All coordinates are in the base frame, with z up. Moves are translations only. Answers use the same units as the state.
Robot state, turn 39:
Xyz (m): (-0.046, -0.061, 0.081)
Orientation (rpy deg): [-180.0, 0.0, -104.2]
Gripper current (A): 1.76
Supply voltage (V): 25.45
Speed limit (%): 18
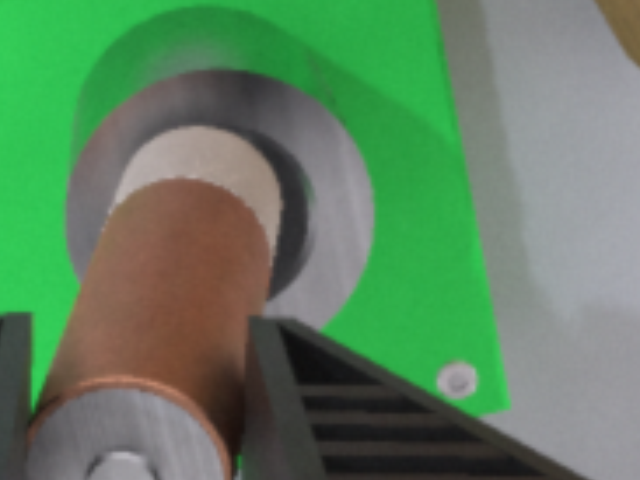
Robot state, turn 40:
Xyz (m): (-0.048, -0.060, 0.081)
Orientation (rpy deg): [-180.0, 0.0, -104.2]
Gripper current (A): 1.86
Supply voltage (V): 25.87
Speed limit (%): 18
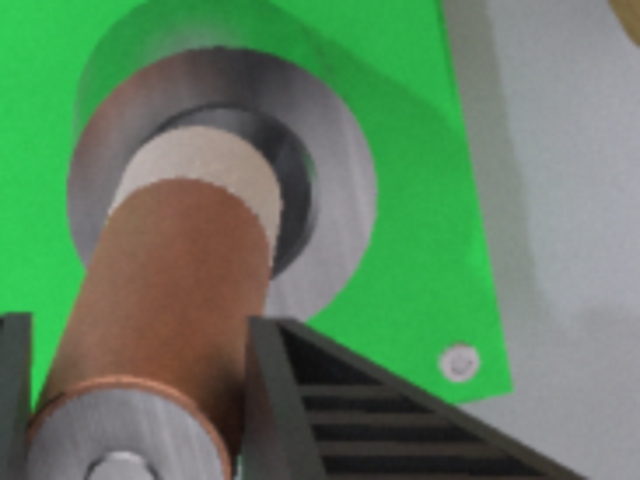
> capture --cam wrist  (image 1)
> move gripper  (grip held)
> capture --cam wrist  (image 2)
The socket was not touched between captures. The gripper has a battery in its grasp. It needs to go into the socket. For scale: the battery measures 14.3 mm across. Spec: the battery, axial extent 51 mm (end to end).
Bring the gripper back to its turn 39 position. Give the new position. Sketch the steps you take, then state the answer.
Now at (-0.048, -0.060, 0.081)
Move by (0.002, -0.001, 0.000)
x: -0.048 + 0.002 = -0.046
y: -0.060 - 0.001 = -0.061
z: 0.081 + 0.000 = 0.081
Final answer: (-0.046, -0.061, 0.081)
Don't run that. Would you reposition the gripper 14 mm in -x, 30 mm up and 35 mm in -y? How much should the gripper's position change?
(-0.014, -0.035, 0.030)
